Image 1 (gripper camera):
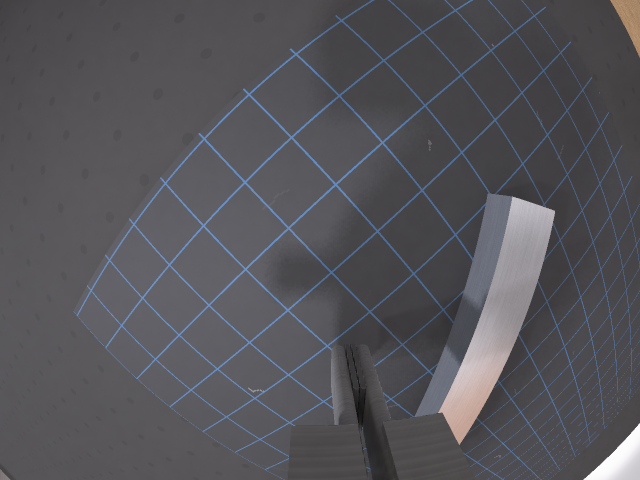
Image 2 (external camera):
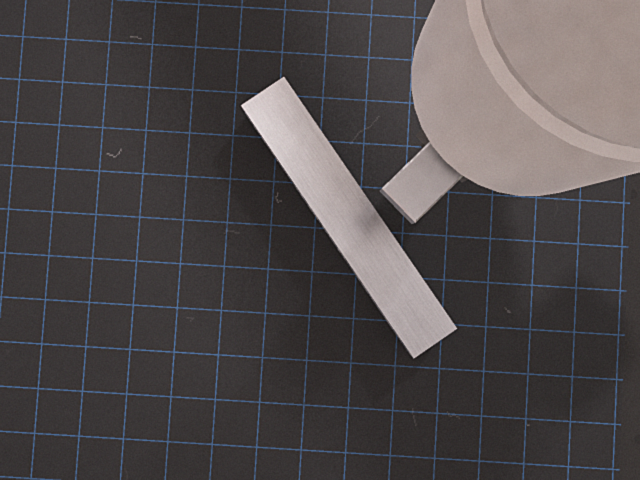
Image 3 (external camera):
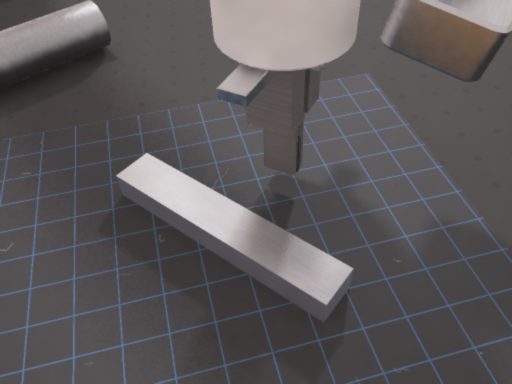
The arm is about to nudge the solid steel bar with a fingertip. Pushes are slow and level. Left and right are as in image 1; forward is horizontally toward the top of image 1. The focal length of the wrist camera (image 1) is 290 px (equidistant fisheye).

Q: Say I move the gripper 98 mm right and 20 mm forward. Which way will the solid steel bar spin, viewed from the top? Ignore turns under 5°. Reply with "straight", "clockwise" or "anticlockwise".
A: clockwise
